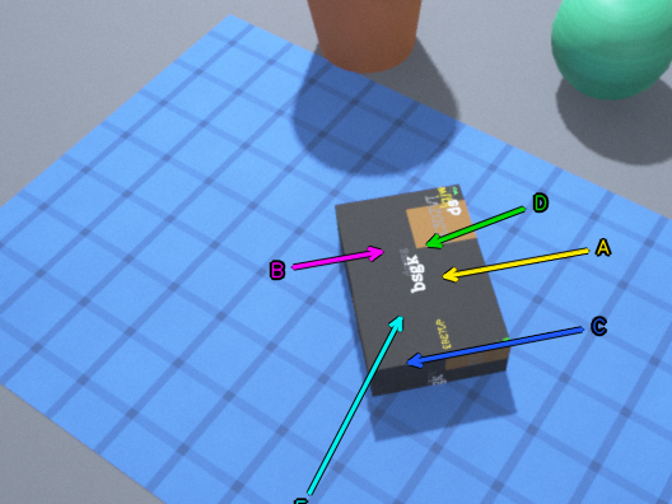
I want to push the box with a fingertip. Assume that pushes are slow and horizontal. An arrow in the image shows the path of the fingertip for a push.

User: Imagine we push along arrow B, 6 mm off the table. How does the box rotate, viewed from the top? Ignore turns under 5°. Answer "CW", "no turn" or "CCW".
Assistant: CW

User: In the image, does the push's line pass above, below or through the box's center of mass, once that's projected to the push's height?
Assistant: Above it

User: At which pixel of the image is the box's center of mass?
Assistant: (417, 285)

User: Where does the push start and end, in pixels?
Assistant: From (294, 267) to (380, 252)
